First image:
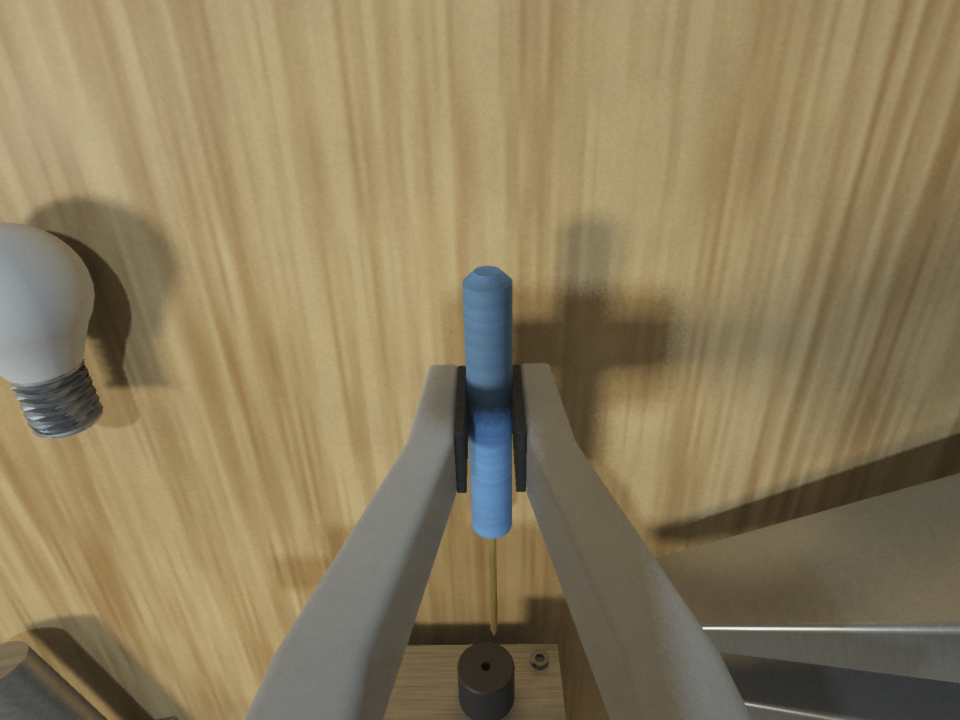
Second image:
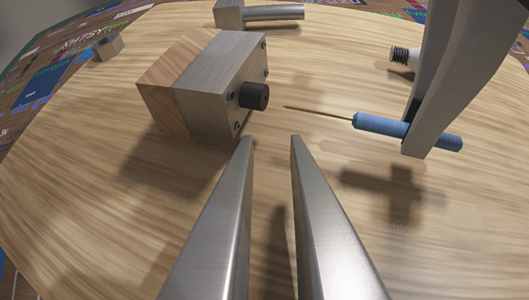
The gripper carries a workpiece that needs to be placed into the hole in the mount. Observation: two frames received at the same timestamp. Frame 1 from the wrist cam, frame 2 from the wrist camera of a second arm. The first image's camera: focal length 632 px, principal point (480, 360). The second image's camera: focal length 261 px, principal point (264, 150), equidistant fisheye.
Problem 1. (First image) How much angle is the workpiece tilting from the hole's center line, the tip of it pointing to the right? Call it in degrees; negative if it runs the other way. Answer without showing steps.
0
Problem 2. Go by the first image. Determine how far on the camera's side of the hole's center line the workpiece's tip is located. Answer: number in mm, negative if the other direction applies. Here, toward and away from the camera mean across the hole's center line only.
-1.5
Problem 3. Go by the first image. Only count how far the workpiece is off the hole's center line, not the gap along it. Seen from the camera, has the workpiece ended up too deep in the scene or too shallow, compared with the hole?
Too deep
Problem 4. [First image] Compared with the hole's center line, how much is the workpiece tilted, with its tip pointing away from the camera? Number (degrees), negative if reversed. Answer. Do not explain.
0
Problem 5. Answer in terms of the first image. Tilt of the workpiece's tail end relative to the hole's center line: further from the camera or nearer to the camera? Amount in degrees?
0°
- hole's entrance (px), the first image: (485, 666)
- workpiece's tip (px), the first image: (494, 635)
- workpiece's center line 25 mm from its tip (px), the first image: (492, 566)
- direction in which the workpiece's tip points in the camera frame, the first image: [0.02, 0.86, 0.51]
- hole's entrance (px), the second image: (265, 97)
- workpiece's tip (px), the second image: (282, 106)
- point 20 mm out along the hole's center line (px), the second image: (302, 104)
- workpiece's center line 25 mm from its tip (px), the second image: (329, 114)
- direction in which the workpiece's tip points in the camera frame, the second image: [-0.94, -0.21, 0.26]
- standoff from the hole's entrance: 10.1 mm
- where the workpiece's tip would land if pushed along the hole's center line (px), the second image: (264, 102)
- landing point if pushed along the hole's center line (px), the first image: (494, 660)
